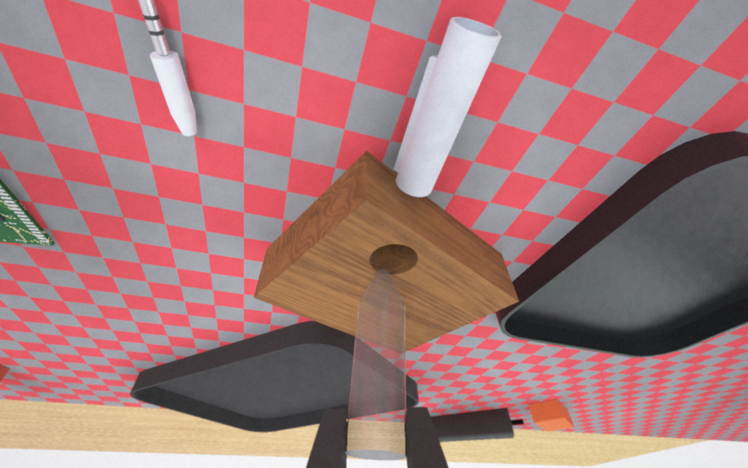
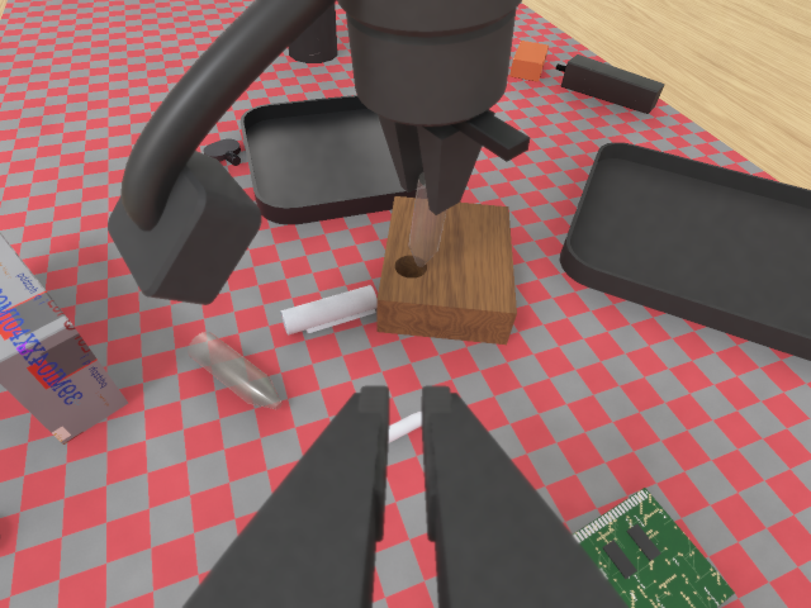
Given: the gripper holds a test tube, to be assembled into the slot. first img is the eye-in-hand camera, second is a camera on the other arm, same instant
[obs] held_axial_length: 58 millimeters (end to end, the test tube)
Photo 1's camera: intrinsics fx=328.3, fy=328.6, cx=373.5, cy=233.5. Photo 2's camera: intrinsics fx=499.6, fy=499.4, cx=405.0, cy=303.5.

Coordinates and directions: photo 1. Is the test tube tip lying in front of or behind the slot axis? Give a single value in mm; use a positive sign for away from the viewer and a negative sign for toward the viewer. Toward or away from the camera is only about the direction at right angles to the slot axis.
2.9

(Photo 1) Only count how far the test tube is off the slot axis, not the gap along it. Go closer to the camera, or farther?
Closer.

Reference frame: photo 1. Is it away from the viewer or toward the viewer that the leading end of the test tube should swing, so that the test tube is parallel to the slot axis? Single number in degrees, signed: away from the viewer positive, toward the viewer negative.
1

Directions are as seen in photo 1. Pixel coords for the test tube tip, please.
(383, 272)

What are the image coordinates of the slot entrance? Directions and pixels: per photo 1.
(393, 260)

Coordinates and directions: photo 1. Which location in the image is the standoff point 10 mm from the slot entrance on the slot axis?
(395, 282)

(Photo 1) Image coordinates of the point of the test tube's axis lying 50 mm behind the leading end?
(376, 422)

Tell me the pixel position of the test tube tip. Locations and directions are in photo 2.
(420, 264)

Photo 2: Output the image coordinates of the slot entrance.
(411, 266)

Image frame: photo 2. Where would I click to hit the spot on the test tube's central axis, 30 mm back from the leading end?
(427, 223)

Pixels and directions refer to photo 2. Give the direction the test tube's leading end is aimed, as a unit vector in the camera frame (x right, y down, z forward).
[-0.10, 0.62, 0.78]

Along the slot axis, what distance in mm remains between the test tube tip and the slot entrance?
3.2 mm

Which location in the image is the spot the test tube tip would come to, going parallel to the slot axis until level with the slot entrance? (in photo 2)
(419, 268)

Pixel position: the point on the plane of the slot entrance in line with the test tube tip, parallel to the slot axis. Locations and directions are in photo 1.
(382, 265)

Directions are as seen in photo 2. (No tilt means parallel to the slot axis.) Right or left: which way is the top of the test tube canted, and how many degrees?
Right, 3 degrees
